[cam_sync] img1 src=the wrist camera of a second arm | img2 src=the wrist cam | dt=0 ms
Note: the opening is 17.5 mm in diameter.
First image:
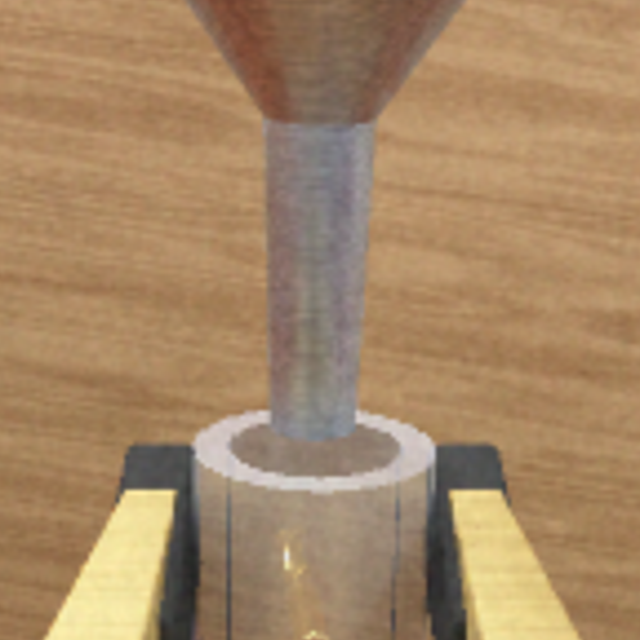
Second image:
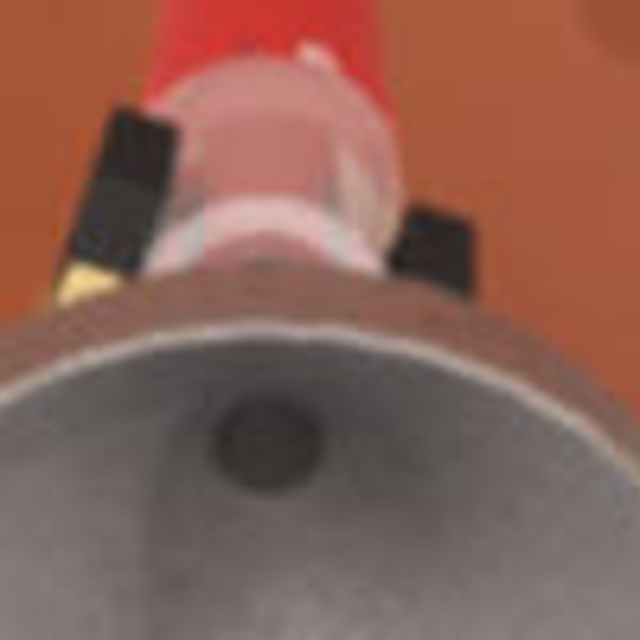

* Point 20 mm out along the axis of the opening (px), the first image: (319, 254)
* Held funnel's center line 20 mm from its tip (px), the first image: (317, 235)
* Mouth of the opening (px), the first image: (315, 446)
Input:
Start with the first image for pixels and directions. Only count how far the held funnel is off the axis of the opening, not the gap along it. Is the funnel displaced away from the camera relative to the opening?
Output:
Yes
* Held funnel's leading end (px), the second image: (268, 297)
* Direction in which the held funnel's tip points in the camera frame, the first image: [-0.02, 0.96, 0.28]
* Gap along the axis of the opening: 1 mm
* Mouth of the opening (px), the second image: (263, 314)
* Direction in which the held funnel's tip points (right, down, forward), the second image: [0.00, -0.38, 0.92]
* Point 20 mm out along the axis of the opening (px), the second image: (262, 404)
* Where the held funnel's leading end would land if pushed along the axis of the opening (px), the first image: (311, 438)
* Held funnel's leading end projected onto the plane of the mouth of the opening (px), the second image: (268, 292)
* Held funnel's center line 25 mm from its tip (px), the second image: (268, 409)
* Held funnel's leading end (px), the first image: (312, 426)
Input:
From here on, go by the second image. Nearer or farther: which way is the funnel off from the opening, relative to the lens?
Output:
Nearer
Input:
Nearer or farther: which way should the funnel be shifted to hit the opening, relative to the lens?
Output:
Farther
